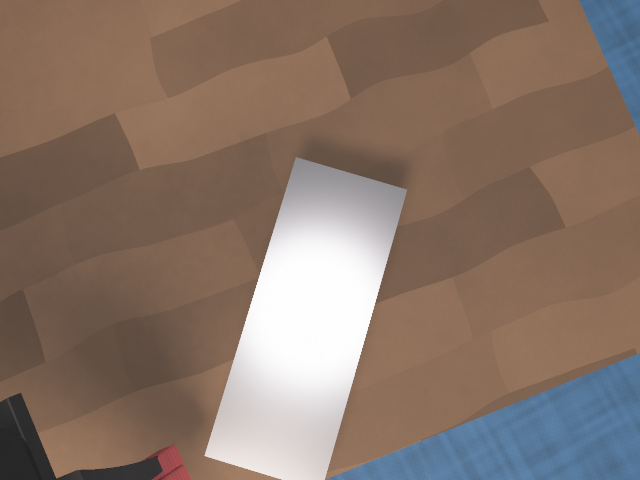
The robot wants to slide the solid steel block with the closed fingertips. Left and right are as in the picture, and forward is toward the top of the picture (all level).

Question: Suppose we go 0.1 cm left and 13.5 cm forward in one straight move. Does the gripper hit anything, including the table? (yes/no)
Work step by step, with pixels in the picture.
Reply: Path of the gripper's tip: (175, 466) to (180, 164)
Height above the table: 3.0 cm to 3.0 cm
Nothing is in the way.
Answer: no
